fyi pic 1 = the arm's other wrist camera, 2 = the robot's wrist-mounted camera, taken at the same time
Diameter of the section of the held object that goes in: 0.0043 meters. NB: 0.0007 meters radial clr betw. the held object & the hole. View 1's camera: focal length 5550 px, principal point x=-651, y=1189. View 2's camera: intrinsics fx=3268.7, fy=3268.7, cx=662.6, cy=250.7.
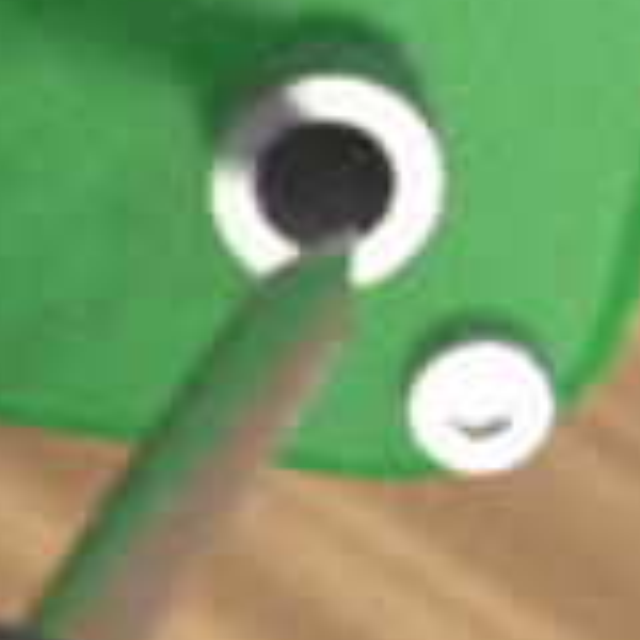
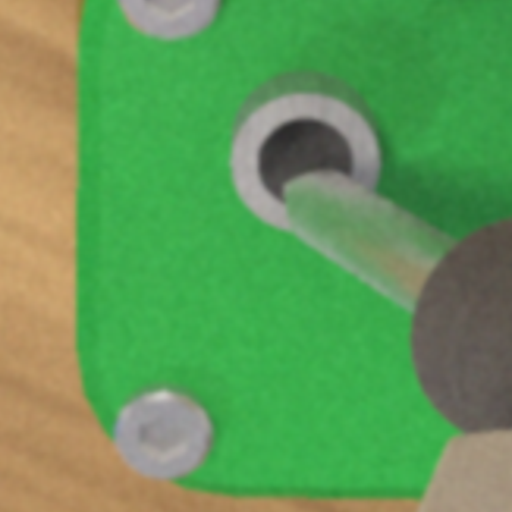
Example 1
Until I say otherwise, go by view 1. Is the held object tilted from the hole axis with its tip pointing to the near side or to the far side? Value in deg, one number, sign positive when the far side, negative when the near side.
-6
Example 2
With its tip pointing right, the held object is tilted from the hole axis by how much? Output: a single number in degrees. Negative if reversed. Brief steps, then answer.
Tip at x=350, y=233
20 mm back along its center line: x=172, y=502
If it were straight, that would be at x=352, y=462
The difference has a component of 180.8 px left
At about 28.54 px/mm, that's 180.8 / 28.54 = 6.3 mm
Its rear end leans asin(6.3 / 20) = 18° that way, so its tip points right
=> 18
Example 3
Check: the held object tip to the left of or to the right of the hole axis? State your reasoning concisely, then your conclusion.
Tip at x=350, y=233, hole at x=325, y=185
Gap along the axis ≈ 4.1 mm
Pushed straight in, it lands at x=349, y=190
Its miss has a component of 24.3 px right
Scale that way ≈ 26.17 px/mm
Offset = 24.3 / 26.17 = 0.9 mm
=> right
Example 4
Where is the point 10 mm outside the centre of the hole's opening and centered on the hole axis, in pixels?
x=325, y=291
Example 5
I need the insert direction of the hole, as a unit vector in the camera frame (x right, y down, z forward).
[0.15, -0.55, 0.83]
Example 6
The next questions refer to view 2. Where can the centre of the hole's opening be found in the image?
x=305, y=163
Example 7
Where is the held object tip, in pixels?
x=289, y=186
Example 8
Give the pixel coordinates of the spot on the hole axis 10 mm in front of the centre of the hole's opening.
x=306, y=224
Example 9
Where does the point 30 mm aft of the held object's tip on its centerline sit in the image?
x=469, y=299
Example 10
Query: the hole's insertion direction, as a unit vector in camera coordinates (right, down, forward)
[-0.11, -0.36, 0.93]
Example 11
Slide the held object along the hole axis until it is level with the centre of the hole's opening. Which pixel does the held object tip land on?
x=289, y=162
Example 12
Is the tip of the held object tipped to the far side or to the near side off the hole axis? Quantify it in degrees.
far side, 9°
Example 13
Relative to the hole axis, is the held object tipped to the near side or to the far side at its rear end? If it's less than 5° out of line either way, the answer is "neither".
near side
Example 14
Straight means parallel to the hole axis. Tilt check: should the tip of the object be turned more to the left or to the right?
right
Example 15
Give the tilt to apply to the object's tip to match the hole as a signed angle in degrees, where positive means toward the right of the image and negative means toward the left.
+17°
